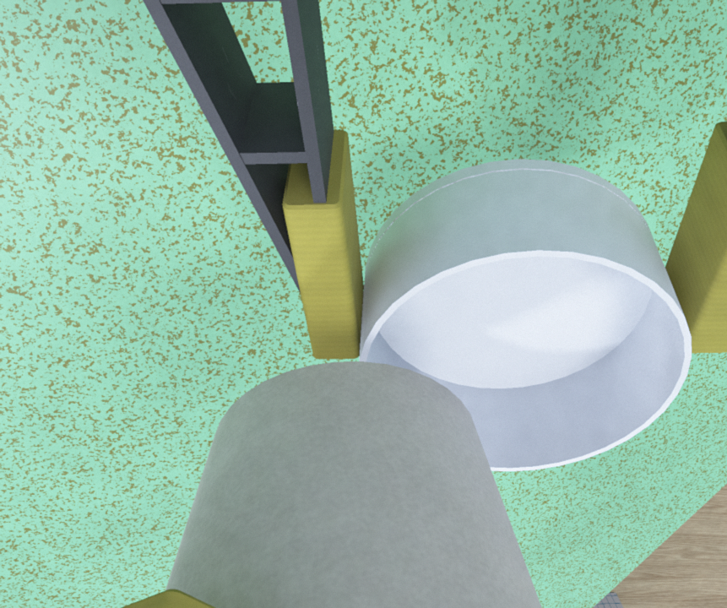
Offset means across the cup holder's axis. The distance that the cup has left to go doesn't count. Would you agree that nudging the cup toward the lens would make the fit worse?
No
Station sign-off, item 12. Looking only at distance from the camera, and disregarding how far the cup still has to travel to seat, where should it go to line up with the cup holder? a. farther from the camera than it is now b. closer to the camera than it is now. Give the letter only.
b
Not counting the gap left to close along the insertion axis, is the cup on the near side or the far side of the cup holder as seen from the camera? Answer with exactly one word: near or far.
far
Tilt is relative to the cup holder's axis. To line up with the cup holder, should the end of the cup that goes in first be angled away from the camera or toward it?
toward
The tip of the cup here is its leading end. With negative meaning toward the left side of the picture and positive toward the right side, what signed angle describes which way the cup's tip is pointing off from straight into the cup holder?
-5°
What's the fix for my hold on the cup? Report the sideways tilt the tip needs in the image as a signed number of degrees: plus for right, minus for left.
5°
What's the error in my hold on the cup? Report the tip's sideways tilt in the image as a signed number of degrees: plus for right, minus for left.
-5°
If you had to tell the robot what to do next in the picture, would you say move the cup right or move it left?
I'd say move it right.
